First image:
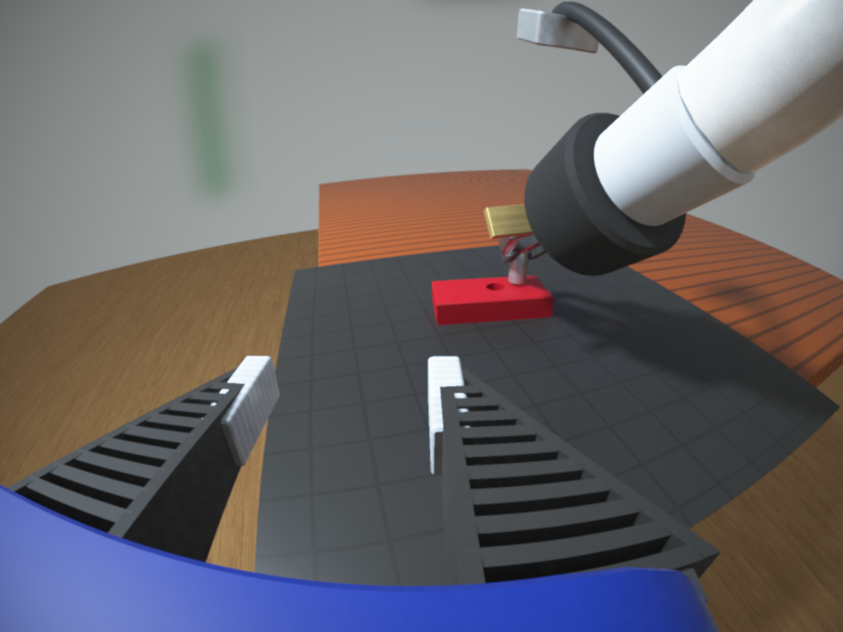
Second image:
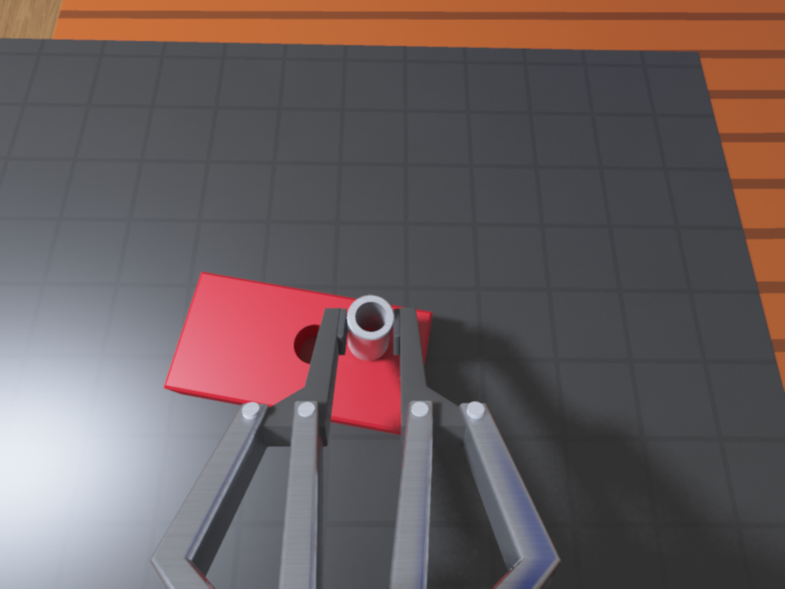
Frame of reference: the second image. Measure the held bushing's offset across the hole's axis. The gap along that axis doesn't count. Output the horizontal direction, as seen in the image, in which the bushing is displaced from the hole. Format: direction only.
right

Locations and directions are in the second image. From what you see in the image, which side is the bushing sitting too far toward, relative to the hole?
The right

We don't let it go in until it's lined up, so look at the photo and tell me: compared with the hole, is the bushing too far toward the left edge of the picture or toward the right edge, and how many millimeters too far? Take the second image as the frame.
Toward the right edge, 21.5 mm

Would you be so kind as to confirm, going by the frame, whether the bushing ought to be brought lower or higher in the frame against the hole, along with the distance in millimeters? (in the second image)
Lower, 0.9 mm

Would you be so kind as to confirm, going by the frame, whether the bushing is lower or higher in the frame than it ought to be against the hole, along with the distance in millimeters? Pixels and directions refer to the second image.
Higher, 0.9 mm

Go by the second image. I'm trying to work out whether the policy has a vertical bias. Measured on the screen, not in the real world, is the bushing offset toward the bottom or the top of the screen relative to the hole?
Top

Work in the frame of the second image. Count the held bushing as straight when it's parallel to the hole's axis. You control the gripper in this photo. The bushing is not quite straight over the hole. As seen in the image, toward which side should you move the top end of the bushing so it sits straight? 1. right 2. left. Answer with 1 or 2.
2

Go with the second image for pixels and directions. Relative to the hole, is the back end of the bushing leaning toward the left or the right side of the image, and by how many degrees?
Toward the right side, 3 degrees

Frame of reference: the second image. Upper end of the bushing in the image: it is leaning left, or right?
right
